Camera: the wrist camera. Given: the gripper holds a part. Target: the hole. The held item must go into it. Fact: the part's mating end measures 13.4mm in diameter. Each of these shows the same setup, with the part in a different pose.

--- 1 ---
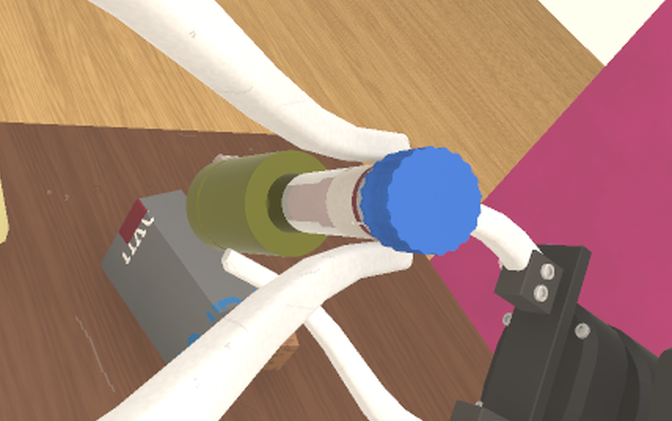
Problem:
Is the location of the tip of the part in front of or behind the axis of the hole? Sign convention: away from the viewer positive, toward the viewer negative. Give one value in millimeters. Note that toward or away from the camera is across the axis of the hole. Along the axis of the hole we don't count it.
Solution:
-2.6

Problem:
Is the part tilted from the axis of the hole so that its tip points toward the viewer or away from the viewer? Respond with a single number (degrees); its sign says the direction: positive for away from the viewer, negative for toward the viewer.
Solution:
12
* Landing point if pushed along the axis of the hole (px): (283, 203)

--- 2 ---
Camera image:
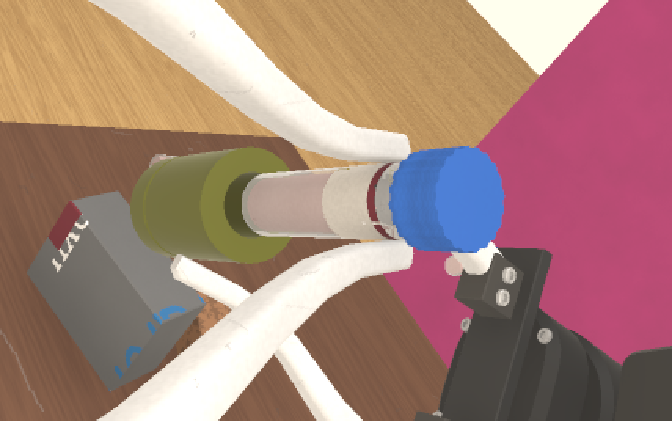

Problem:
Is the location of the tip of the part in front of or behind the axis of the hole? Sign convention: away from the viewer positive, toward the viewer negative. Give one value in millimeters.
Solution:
0.0

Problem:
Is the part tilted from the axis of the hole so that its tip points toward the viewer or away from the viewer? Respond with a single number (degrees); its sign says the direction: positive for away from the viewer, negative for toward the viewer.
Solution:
0
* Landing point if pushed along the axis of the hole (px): (252, 204)
